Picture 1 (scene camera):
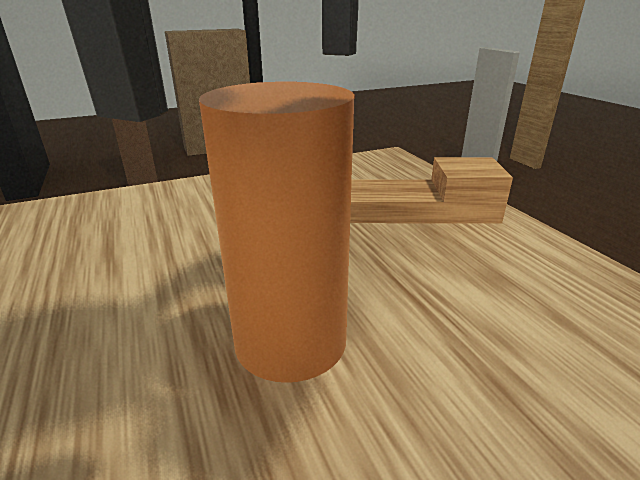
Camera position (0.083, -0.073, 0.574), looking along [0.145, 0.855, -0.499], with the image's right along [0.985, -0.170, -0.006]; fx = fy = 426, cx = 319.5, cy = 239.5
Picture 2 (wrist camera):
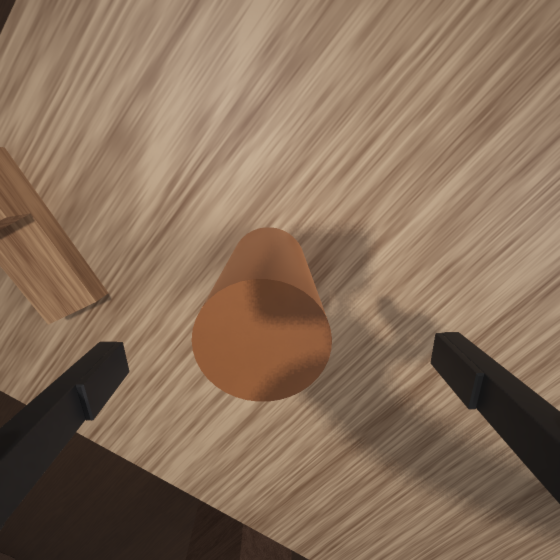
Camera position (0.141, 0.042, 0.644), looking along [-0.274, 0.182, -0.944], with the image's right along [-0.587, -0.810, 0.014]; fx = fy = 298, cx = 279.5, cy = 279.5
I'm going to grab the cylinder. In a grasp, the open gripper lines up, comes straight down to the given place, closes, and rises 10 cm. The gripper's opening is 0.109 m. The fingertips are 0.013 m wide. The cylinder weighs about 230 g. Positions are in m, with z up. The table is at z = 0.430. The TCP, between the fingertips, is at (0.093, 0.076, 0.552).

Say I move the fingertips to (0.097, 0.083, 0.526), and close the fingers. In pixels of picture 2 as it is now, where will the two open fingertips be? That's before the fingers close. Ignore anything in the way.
(135, 324) and (384, 318)

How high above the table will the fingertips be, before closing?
0.096 m

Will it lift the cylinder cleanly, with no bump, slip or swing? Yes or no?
Yes
